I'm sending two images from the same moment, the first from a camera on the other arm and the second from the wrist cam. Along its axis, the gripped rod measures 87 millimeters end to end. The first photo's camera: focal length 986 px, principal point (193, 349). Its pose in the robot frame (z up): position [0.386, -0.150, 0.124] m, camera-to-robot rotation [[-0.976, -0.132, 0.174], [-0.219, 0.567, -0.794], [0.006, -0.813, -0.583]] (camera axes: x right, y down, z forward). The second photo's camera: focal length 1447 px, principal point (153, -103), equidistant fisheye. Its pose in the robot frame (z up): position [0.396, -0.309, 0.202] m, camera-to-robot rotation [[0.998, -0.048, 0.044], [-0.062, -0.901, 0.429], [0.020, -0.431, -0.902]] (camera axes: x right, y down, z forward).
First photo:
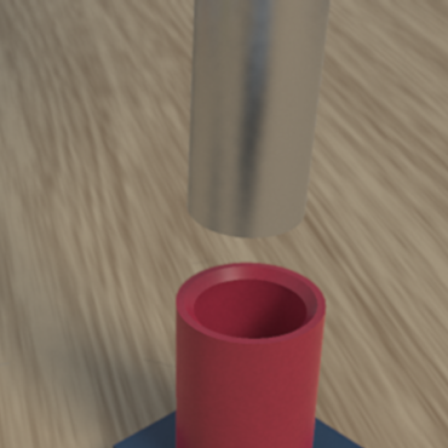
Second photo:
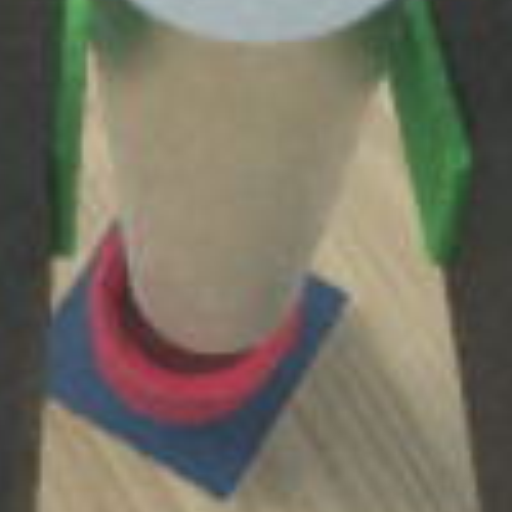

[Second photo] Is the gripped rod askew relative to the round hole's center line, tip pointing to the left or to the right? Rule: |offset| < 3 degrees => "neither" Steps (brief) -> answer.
Tip at (217, 269)
50 mm back along its center line: (232, 117)
If it were straight, that would be at (260, 135)
The difference has a component of 27.6 px to the left
At about 14.15 px/mm, that's 27.6 / 14.15 = 2.0 mm
Its top leans asin(2.0 / 50) = 2° that way, so its tip points to the right
Final answer: neither

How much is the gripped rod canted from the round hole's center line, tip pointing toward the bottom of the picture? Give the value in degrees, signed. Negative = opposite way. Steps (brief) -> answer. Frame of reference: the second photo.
Tip at (217, 269)
50 mm back along its center line: (232, 117)
If it were straight, that would be at (260, 135)
The difference has a component of 19.1 px toward the top of the picture
At about 13.57 px/mm, that's 19.1 / 13.57 = 1.4 mm
Its top leans asin(1.4 / 50) = 2° that way, so its tip points toward the bottom of the picture
Final answer: 2

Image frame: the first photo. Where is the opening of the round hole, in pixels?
(250, 300)

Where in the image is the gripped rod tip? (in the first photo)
(245, 207)

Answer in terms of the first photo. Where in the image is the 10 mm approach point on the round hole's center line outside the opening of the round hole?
(253, 246)

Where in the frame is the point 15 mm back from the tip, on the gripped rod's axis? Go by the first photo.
(253, 114)

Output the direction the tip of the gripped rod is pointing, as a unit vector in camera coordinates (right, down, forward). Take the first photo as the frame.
[-0.04, 0.79, 0.61]

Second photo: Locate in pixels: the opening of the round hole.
(195, 296)

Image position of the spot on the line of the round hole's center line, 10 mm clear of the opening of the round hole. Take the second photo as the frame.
(200, 280)

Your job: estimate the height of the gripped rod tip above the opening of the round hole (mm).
16.5

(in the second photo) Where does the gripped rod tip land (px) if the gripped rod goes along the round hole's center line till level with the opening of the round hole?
(208, 296)

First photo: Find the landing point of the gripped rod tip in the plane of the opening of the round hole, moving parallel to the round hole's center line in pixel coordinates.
(242, 299)
